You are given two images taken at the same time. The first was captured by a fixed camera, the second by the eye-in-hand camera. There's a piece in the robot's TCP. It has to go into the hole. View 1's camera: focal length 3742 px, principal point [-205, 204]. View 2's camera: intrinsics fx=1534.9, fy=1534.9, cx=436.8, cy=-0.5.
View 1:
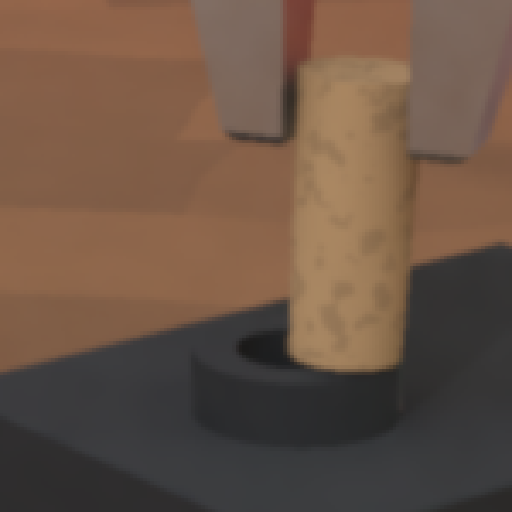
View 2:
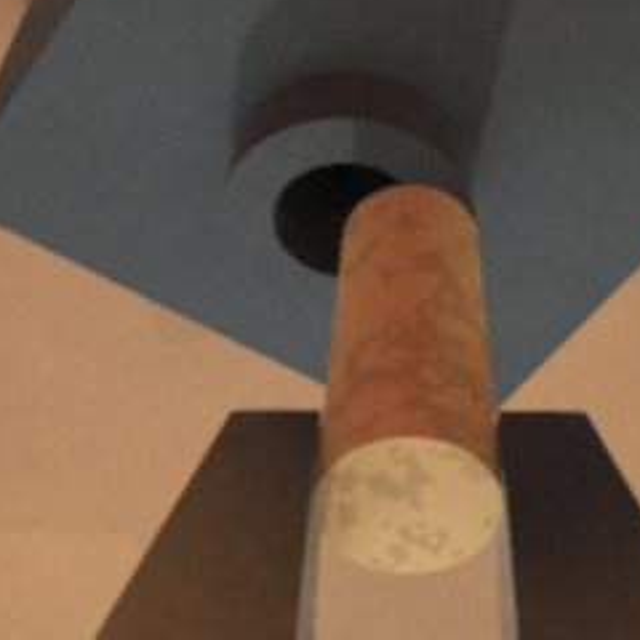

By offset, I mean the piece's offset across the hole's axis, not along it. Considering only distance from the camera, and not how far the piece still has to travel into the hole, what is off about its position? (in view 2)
It is too far from the camera
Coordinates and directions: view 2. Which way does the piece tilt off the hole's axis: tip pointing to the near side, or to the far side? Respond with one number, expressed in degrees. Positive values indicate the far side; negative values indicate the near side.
3
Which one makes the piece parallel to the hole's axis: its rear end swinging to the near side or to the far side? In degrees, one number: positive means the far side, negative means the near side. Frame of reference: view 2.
3
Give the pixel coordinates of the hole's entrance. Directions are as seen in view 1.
[297, 348]
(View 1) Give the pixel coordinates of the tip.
[344, 354]
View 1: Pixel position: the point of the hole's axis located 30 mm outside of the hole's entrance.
[301, 99]
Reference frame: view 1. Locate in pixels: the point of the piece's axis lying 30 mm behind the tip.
[360, 100]
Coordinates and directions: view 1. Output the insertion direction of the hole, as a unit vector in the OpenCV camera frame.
[0.02, 0.96, 0.29]
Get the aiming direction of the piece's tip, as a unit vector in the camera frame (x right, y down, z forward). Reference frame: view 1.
[-0.02, 0.97, 0.25]
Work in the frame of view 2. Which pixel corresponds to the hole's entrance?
[347, 221]
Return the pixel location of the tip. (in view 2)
[410, 239]
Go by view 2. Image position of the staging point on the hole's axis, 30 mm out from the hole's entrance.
[322, 467]
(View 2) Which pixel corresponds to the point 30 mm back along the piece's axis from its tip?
[408, 473]
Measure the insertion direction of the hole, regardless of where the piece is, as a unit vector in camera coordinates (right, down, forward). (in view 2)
[0.02, -0.53, 0.85]
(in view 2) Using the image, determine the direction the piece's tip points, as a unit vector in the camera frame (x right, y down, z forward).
[-0.01, -0.48, 0.88]
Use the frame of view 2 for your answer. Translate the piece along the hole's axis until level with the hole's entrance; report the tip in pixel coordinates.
[410, 236]
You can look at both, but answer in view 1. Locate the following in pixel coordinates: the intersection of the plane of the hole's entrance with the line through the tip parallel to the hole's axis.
[344, 358]
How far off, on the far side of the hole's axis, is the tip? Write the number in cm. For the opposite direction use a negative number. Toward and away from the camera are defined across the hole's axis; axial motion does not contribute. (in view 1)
-0.31
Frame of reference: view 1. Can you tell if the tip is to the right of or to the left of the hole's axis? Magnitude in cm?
Right, 0.55 cm
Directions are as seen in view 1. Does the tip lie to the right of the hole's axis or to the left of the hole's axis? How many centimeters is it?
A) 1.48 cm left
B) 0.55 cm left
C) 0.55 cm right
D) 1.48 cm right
C
